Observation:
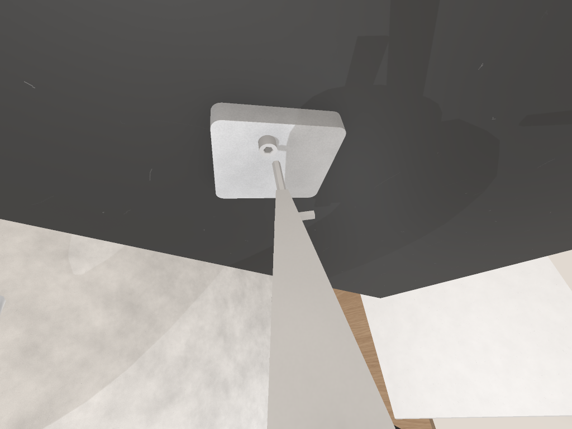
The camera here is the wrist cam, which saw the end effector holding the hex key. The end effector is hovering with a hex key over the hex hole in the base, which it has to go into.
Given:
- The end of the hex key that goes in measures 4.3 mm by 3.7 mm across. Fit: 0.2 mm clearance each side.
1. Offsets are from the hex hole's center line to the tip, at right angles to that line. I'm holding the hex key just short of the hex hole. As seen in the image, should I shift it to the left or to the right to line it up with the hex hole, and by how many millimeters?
To the left, 3.1 mm
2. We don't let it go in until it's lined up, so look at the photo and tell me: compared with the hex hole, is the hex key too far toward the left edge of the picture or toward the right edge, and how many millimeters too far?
Toward the right edge, 3.1 mm
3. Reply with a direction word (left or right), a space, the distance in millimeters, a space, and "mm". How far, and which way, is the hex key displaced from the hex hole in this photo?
right 3.1 mm
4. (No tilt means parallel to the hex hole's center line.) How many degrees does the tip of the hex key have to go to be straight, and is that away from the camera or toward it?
4°, toward the camera
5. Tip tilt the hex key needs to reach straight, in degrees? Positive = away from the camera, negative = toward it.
-4°
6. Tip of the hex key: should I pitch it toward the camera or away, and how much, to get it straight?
Toward, 4°
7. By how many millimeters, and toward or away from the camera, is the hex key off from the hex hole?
3.3 mm away from the camera.
